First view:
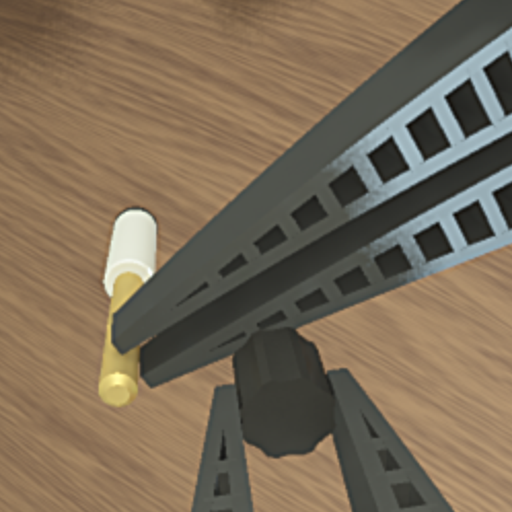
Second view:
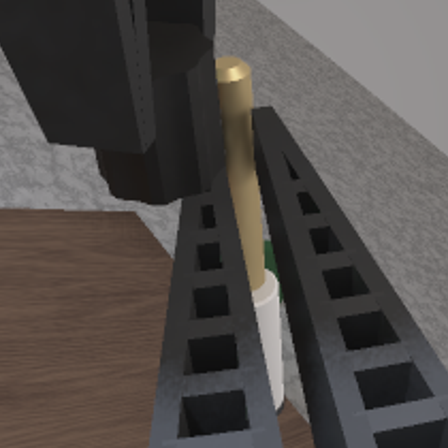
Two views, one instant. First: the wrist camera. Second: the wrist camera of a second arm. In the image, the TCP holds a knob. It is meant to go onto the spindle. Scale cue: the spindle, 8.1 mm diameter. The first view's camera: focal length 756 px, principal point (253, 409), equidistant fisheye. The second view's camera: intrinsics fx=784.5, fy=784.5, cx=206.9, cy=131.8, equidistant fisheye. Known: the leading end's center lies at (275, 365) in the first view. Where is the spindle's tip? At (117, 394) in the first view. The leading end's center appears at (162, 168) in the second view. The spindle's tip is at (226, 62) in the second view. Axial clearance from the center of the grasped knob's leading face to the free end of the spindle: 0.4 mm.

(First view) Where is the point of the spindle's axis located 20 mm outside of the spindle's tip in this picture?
(112, 455)
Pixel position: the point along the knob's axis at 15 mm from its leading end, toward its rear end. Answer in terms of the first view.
(285, 407)
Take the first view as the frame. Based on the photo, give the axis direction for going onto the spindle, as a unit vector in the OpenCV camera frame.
[-0.10, -0.56, 0.82]
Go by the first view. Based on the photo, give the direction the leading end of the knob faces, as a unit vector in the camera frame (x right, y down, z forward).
[-0.10, -0.57, 0.82]
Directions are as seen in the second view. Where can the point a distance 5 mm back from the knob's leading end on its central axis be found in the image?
(158, 139)
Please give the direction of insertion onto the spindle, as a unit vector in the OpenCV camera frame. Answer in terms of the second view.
[0.10, 0.84, 0.54]
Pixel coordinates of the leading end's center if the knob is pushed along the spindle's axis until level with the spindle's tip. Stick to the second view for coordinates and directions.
(163, 170)
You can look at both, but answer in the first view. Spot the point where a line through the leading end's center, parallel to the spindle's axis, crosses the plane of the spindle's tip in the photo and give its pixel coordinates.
(275, 364)
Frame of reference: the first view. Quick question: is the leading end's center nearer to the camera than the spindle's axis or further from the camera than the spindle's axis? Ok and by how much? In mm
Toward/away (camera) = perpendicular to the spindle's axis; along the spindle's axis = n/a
Nearer, 4.9 mm
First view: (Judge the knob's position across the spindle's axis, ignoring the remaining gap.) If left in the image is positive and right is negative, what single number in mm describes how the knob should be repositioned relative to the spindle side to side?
+32.3 mm
